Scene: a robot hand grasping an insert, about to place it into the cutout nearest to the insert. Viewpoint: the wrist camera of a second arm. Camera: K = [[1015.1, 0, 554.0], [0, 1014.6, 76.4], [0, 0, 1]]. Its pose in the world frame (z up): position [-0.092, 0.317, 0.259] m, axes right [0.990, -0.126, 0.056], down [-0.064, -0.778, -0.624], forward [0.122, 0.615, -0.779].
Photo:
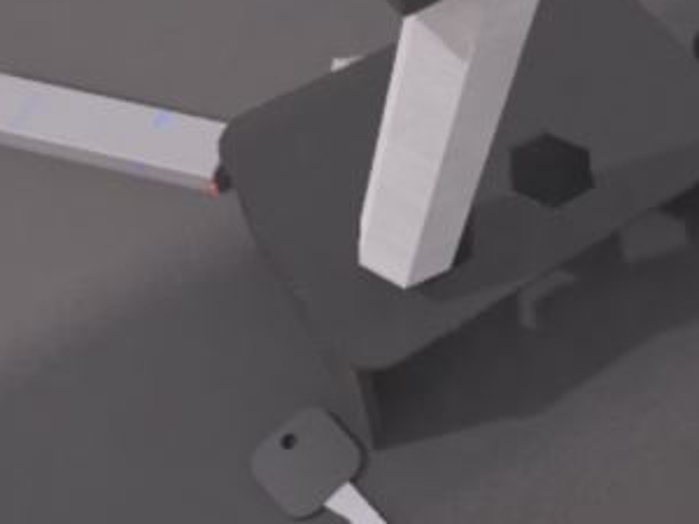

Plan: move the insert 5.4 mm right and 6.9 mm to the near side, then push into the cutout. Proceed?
Not yet. That move goes the wrong way. Tilt the insert's top 12.7° left and 4.8° to the near side, pivoting on its tip. Move the insert 5.4 mm right and 6.9 mm to the far side. Then push it straight in.

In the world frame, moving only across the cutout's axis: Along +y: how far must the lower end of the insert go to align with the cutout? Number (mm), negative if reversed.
7.1

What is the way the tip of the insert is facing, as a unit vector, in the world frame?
[-0.22, -0.09, -0.97]

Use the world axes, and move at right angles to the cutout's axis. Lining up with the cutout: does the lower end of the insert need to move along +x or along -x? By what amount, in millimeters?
5.1 mm +x

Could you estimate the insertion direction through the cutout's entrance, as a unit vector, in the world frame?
[0.00, 0.00, -1.00]

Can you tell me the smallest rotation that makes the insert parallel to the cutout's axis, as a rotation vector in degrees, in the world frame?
[5, -13, 0]
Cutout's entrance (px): (428, 236)
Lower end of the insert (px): (405, 244)
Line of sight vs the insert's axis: 36.2°
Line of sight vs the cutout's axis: 29.9°
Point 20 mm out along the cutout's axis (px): (424, 189)
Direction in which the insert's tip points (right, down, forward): [-0.26, 0.69, 0.67]
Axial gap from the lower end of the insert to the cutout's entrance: 9.5 mm
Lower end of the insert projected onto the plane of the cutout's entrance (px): (407, 265)
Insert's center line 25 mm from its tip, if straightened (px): (397, 182)
